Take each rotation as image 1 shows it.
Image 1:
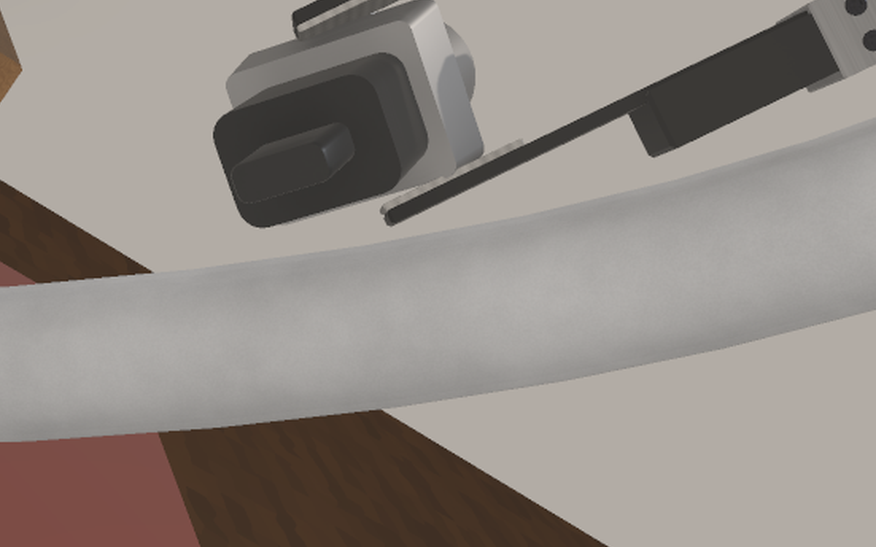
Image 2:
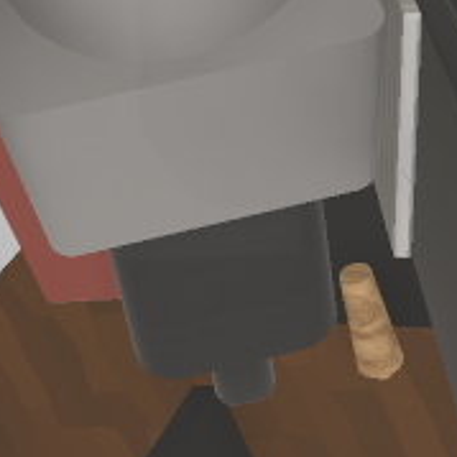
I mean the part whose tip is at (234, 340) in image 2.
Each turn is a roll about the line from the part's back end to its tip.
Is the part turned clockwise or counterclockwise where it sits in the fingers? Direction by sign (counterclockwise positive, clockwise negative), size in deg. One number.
-9.5
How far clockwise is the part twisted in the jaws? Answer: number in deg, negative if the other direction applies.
9.5
